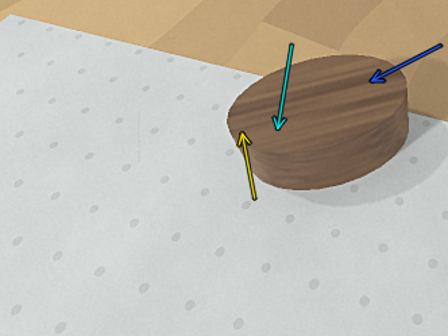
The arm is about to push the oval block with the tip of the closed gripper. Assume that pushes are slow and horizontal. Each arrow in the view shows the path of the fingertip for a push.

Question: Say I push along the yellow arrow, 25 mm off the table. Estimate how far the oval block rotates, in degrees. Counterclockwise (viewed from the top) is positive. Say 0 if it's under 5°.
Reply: -27
